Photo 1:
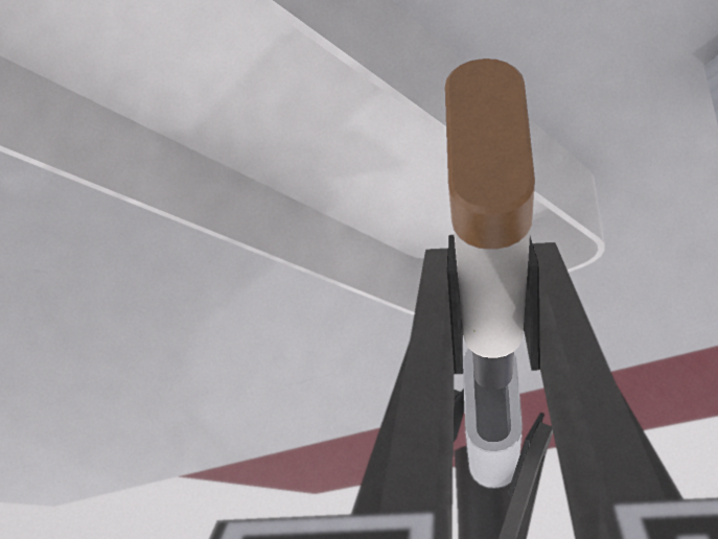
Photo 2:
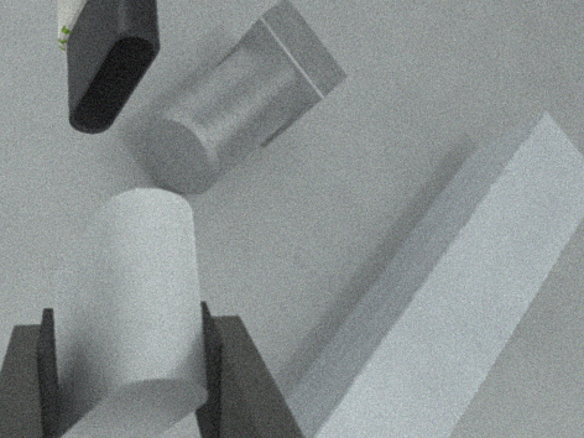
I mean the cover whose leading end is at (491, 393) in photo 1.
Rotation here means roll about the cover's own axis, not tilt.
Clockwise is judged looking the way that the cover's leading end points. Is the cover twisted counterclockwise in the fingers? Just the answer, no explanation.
no

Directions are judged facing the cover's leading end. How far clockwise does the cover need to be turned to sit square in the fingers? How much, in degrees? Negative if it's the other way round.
25

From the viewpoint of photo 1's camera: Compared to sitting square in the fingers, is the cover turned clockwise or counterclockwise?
counterclockwise

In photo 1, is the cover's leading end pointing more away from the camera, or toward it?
toward
